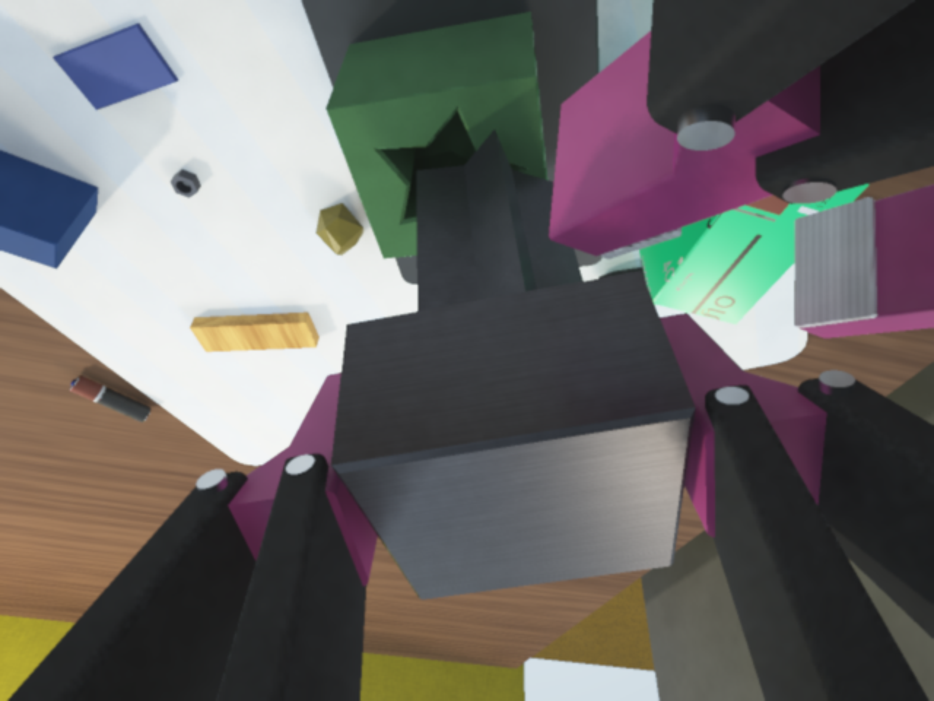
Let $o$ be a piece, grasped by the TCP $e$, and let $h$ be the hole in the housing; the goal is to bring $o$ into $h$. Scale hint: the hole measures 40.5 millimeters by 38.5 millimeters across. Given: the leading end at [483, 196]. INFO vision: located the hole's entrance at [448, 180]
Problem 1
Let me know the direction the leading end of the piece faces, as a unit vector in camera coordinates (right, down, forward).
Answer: [-0.06, -0.72, 0.69]
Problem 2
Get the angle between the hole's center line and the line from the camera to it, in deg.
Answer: 35°
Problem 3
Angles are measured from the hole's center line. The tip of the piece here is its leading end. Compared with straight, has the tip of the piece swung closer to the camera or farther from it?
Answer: farther
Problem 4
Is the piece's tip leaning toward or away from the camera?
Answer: It's leaning away from the camera.
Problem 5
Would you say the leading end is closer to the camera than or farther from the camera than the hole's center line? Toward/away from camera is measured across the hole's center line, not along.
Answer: Farther
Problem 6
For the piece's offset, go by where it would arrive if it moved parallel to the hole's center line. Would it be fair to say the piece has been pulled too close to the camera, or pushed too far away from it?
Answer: pushed
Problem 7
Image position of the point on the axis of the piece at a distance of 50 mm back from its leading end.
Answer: [499, 314]
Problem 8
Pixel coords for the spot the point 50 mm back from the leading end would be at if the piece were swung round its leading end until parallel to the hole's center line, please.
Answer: [479, 321]
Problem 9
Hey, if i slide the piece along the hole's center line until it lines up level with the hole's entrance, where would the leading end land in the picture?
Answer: [483, 191]
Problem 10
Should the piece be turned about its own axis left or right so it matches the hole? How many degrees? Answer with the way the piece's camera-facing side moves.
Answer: 0°
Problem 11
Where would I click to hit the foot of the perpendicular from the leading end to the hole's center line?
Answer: [448, 185]
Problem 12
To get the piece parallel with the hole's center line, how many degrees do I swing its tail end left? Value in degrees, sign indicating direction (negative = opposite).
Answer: 5
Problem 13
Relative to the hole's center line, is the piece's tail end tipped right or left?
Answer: Right
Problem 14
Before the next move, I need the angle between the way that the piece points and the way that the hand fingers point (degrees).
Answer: 19°
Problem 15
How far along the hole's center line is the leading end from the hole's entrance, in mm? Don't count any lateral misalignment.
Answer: 2.4 mm
